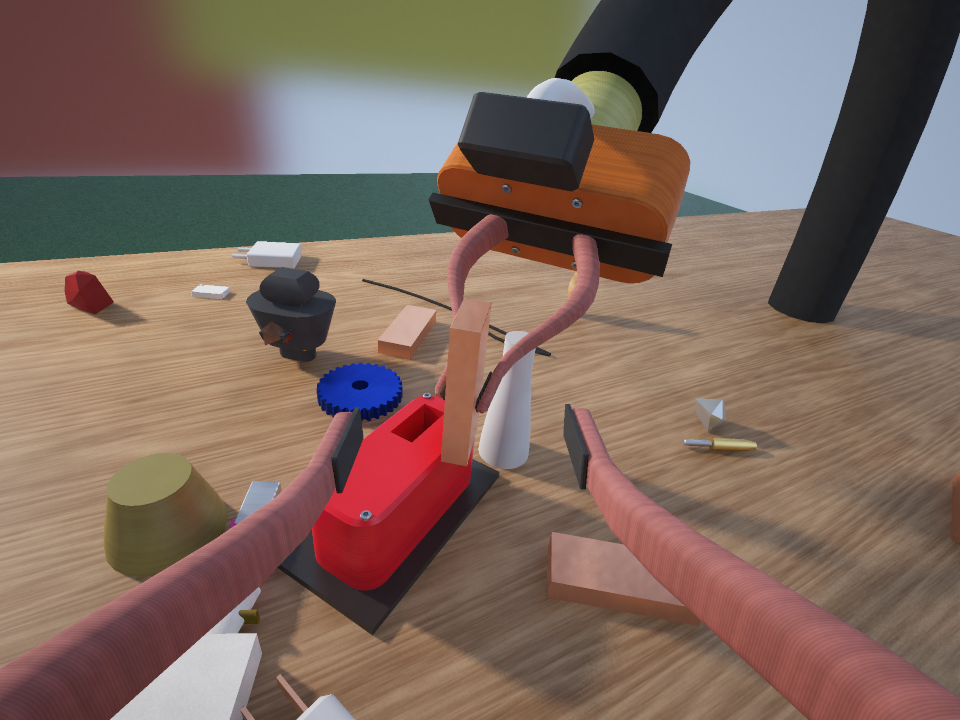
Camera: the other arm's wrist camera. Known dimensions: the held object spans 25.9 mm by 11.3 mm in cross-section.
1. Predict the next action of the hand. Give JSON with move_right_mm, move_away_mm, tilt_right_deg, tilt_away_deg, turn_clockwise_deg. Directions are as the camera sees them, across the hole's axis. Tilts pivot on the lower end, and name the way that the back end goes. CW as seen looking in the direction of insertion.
{"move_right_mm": -19.6, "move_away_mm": 17.6, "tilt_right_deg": 0, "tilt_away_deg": 0, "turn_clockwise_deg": 21}

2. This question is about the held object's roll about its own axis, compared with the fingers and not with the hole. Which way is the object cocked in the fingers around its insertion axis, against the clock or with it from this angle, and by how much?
Against the clock, 16°

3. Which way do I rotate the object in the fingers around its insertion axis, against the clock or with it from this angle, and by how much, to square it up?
With the clock, 16°

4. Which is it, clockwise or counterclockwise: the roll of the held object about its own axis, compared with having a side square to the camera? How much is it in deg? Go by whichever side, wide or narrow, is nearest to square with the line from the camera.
8 degrees clockwise
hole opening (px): (418, 422)
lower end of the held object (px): (459, 444)
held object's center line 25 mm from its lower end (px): (464, 399)
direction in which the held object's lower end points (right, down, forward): [-0.09, 0.85, 0.52]
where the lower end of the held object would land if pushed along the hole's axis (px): (459, 449)
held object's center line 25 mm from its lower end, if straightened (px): (464, 399)
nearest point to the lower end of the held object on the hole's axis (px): (418, 417)
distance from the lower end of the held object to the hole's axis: 26.3 mm
